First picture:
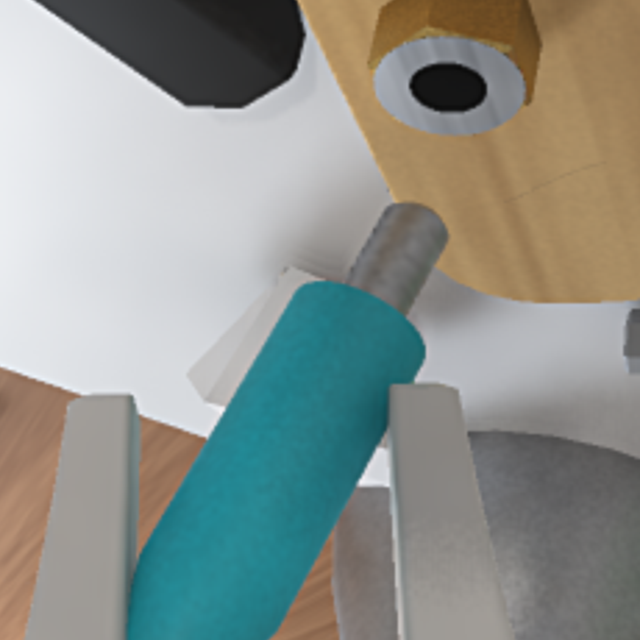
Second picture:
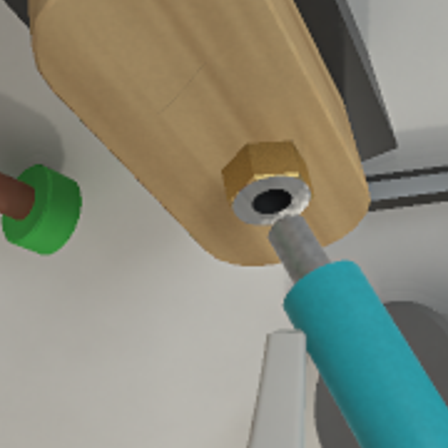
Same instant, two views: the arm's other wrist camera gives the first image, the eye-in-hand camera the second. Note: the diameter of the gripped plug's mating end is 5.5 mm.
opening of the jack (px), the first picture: [448, 87]
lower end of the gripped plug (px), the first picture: [420, 218]
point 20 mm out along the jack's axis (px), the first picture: [403, 307]
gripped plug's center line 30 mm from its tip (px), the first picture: [239, 535]
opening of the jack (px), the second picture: [271, 201]
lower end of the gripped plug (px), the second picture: [283, 225]
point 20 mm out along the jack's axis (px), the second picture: [298, 322]
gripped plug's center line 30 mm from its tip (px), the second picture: [395, 413]
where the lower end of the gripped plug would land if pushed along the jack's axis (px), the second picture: [272, 175]
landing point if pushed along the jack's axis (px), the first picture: [437, 134]

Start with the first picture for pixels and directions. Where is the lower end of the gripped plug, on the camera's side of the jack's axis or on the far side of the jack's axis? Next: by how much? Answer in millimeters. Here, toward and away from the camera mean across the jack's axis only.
far side, 6 mm

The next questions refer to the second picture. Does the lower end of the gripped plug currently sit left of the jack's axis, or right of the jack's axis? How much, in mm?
right, 1 mm
